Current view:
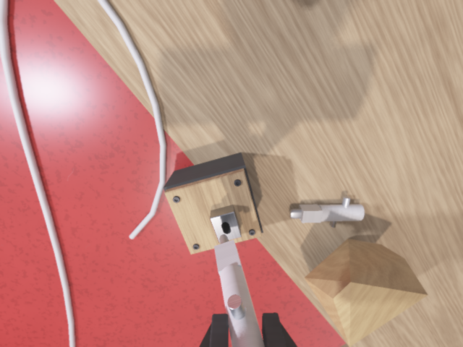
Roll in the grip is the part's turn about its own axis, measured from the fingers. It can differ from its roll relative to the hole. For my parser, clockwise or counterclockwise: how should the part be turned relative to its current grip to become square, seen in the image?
clockwise

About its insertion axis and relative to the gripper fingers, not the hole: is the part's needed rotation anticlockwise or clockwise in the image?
clockwise

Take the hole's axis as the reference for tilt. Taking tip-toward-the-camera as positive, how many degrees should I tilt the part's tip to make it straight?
-8 degrees

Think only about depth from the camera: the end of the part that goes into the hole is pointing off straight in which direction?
Toward the camera

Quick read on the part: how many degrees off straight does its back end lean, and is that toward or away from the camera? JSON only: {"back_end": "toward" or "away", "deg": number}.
{"back_end": "away", "deg": 8}

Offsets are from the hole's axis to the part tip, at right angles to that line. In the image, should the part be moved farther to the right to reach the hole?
Yes

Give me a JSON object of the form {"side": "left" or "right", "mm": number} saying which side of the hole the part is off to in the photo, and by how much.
{"side": "left", "mm": 1}

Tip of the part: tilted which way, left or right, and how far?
9° to the left

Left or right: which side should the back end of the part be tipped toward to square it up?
Left

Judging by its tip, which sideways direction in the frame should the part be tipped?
Right
